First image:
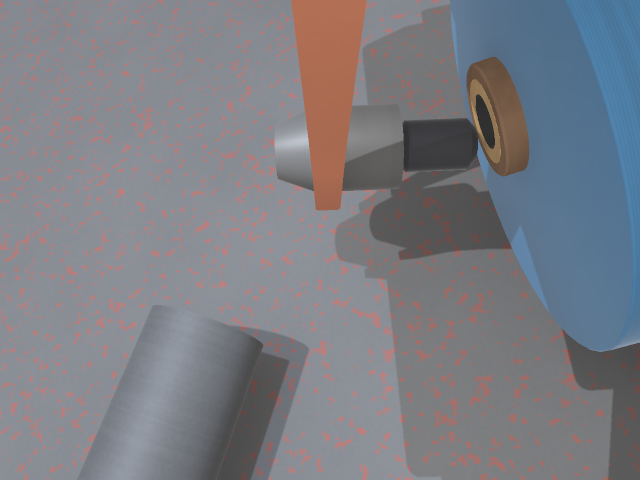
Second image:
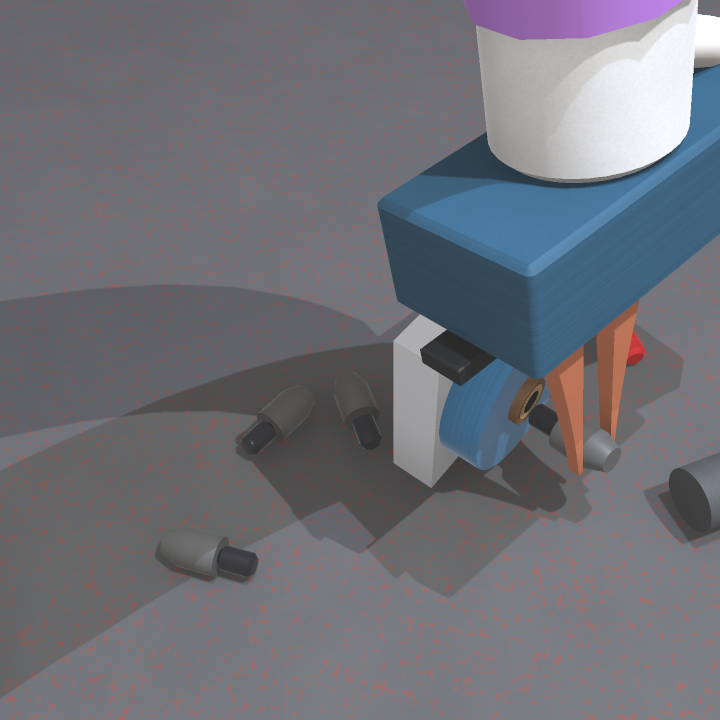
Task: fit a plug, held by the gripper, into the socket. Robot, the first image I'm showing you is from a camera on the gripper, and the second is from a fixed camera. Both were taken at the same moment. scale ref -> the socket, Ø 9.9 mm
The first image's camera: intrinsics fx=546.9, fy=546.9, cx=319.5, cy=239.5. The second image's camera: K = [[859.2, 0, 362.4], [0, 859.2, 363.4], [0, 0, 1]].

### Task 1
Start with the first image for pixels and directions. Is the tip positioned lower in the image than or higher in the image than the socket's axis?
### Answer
lower
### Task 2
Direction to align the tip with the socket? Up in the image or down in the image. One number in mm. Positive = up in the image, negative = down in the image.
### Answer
3
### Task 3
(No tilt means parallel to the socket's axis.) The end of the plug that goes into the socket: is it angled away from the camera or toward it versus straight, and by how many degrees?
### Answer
Away from the camera, 5.4°
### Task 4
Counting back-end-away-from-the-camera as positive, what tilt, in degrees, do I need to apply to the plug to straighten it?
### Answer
5.4 degrees
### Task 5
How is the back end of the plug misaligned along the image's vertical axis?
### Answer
Tilted up
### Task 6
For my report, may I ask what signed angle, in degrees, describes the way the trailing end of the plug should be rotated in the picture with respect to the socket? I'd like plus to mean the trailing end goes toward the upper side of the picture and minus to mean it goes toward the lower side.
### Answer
-15.4°
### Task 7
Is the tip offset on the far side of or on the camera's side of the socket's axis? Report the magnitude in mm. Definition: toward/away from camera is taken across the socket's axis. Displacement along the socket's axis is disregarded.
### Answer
far side, 5 mm
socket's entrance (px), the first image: [484, 121]
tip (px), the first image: [472, 143]
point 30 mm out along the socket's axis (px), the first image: [322, 174]
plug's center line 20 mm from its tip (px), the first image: [364, 148]
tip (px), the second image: [534, 413]
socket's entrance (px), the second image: [531, 401]
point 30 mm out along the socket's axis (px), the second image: [602, 442]
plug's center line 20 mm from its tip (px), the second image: [575, 438]
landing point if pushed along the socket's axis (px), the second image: [529, 410]
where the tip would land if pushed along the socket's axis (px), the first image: [484, 139]
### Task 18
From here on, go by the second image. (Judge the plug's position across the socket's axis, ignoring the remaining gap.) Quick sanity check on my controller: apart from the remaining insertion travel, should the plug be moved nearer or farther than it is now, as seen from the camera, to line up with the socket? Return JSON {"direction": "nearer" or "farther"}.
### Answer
{"direction": "nearer"}
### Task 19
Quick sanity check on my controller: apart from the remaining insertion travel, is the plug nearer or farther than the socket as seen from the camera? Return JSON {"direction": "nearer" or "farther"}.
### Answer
{"direction": "farther"}
